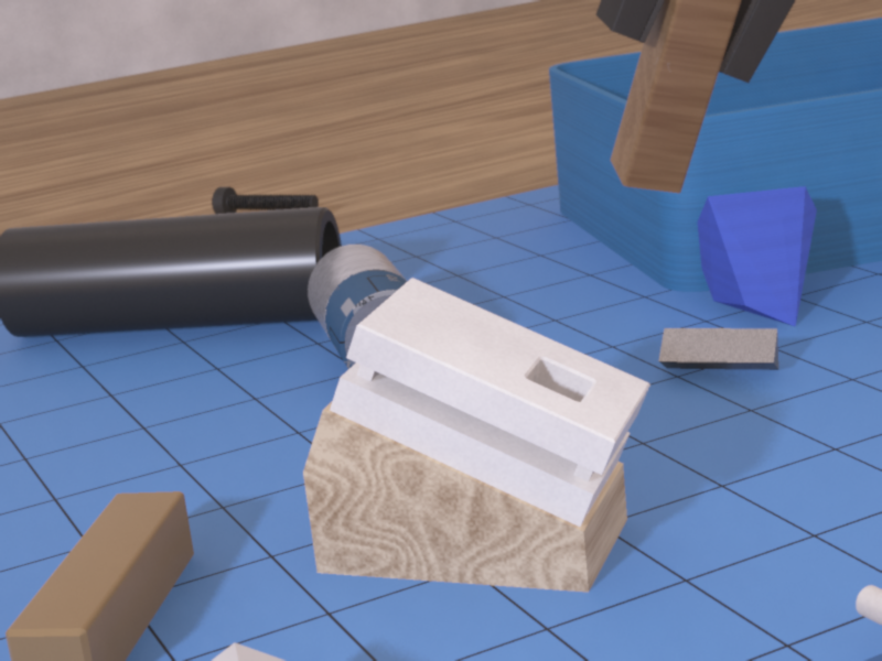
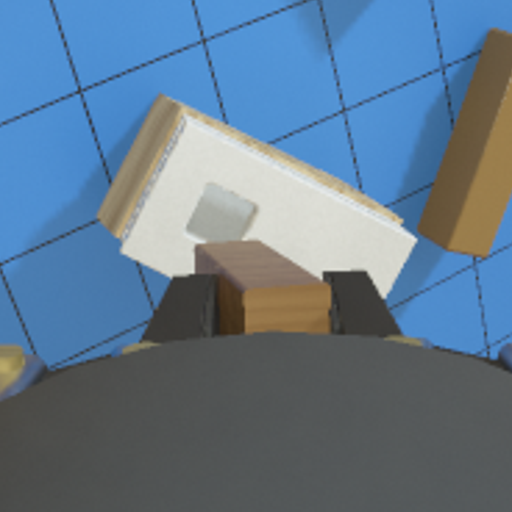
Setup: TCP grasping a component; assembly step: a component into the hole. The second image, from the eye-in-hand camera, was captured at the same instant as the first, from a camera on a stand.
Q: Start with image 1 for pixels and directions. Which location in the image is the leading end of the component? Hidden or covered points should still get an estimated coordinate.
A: [645, 175]

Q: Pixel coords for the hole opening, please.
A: [560, 378]

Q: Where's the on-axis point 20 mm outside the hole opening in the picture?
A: [596, 286]

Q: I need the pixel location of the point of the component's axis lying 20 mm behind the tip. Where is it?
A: [676, 72]

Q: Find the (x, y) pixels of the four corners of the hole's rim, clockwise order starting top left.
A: [542, 356], [595, 380], [580, 401], [525, 377]

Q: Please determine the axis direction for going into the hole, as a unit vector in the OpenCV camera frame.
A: [-0.30, 0.85, 0.43]

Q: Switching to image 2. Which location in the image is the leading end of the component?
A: [229, 275]

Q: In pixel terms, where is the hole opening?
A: [221, 220]

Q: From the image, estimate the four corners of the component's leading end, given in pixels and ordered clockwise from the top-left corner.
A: [193, 243], [261, 239], [264, 306], [196, 311]

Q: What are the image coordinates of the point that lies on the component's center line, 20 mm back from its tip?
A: [254, 297]

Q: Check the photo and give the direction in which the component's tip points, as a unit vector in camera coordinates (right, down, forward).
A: [-0.21, -0.11, 0.97]

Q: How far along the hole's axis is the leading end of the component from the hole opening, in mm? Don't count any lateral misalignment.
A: 42.6 mm

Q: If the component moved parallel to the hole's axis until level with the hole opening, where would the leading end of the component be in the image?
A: [213, 226]

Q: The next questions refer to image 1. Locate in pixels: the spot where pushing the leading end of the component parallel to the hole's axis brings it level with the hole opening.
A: [566, 377]

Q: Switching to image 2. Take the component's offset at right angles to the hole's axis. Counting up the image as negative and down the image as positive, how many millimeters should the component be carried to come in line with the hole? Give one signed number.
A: -1.2 mm

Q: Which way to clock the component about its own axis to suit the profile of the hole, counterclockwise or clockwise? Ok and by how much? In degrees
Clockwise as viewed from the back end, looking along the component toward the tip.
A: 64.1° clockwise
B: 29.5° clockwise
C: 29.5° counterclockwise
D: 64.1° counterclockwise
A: B

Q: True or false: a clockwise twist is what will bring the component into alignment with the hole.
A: True

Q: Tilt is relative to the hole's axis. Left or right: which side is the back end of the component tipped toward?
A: Right

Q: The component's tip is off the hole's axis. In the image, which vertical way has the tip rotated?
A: Down

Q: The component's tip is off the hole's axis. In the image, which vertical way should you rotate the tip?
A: Up

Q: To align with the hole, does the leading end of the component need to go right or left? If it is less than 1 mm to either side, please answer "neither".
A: Right

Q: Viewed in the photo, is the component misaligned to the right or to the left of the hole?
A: Left
